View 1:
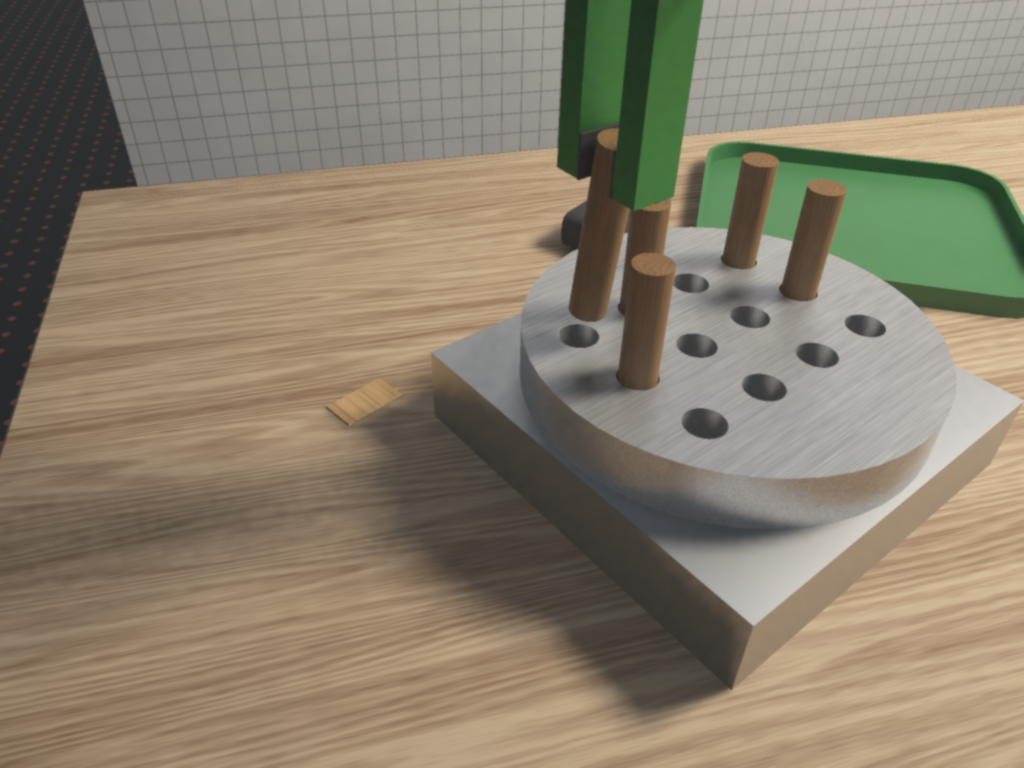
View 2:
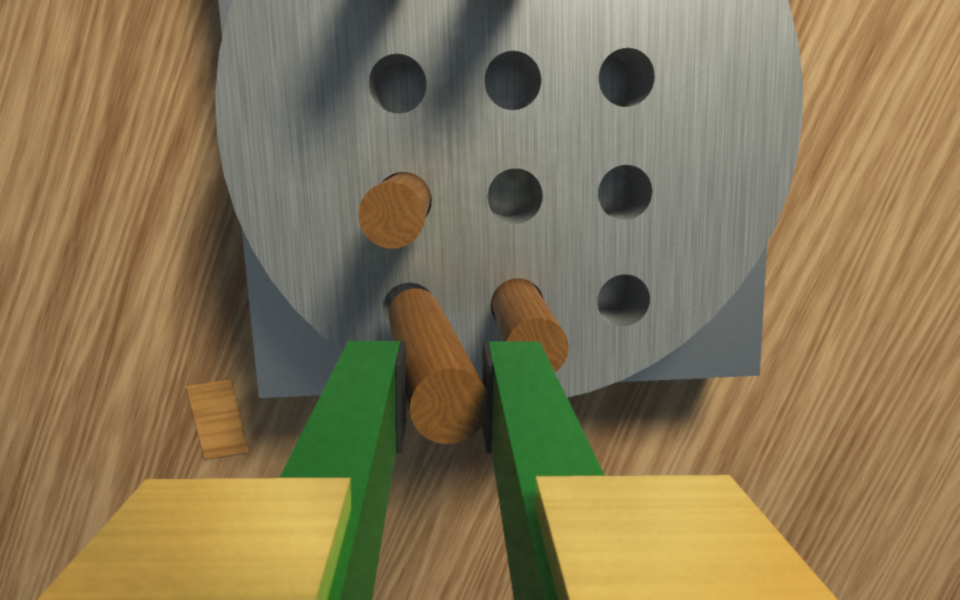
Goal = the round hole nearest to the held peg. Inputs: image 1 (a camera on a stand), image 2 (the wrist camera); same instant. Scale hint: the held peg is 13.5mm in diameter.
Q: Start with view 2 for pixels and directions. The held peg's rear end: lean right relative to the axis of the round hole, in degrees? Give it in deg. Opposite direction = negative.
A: 8

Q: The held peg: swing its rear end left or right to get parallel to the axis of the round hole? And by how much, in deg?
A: Left, 8°

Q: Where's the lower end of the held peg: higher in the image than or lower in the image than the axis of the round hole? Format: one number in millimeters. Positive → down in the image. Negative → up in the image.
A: -1.3

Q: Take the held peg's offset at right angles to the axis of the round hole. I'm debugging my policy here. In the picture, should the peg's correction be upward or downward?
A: Downward

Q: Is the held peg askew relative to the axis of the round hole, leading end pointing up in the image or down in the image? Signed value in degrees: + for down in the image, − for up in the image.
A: -1

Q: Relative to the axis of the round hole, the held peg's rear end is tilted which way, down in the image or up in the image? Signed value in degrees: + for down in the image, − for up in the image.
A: 1
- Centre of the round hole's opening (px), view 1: (578, 335)
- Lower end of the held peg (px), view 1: (587, 309)
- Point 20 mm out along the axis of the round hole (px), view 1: (582, 288)
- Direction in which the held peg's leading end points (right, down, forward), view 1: [-0.09, 0.70, 0.71]
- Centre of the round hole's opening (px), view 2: (409, 309)
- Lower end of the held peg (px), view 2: (414, 314)
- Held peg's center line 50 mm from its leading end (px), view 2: (439, 378)
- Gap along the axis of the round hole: 12.0 mm
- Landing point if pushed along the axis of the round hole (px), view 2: (416, 304)
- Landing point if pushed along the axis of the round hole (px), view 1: (585, 337)
